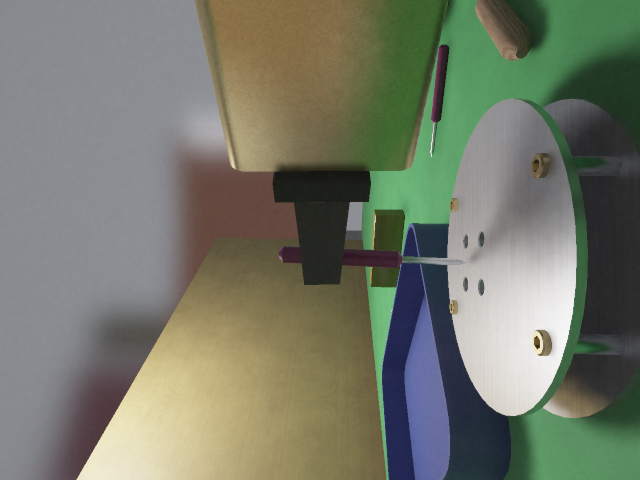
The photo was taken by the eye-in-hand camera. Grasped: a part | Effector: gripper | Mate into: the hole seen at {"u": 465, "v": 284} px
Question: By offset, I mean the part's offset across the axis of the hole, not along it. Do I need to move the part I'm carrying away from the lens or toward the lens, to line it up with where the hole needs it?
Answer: I need to move it away from the lens.
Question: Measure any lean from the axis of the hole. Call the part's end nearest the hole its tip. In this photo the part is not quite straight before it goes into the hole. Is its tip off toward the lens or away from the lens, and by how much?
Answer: Toward the lens, 2°
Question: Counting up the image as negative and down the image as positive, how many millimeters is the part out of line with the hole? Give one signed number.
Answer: -8.8 mm
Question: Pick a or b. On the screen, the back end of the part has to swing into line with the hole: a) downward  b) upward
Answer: a
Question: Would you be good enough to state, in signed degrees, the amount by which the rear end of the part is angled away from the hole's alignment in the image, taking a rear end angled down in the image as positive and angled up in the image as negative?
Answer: -2°
